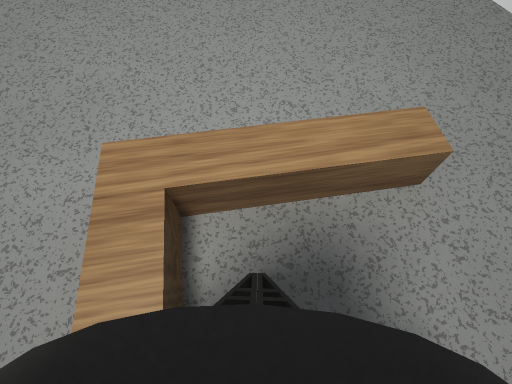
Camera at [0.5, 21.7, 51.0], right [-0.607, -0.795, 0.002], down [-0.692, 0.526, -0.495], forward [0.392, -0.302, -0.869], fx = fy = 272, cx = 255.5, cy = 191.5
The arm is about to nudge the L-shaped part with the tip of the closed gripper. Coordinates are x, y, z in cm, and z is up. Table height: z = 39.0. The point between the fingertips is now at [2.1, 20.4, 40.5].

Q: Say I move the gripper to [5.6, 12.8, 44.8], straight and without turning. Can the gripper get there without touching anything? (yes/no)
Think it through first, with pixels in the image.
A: Path of the gripper's tip: [257, 281] to [362, 52]
Height above the table: 1.5 cm to 5.8 cm
Nothing is in the way.
Answer: yes
